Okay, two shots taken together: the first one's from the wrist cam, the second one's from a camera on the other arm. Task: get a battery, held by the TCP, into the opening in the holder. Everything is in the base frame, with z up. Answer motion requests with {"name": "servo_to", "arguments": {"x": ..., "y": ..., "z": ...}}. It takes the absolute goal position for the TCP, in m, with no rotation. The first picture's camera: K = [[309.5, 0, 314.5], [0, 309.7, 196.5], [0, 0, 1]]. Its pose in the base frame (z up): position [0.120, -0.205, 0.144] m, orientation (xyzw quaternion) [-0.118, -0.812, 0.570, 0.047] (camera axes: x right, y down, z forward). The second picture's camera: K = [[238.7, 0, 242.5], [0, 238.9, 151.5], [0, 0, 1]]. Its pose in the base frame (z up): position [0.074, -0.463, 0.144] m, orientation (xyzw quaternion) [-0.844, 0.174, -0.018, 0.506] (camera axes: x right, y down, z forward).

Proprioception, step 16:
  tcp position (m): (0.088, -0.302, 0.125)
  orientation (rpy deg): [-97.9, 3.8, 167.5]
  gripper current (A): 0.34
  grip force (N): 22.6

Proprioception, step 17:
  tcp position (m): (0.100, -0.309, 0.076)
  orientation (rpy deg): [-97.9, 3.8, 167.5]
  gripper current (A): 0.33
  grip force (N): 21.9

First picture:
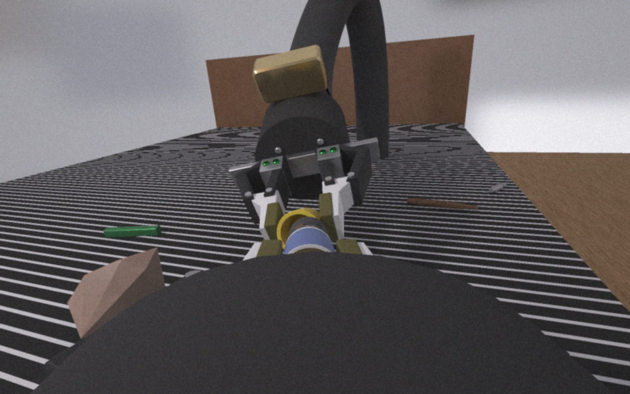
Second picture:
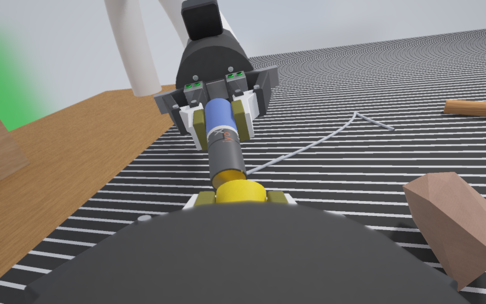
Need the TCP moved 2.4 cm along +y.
{"name": "servo_to", "arguments": {"x": 0.100, "y": -0.285, "z": 0.076}}
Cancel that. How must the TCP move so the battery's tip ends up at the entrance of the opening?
{"name": "servo_to", "arguments": {"x": 0.103, "y": -0.319, "z": 0.074}}
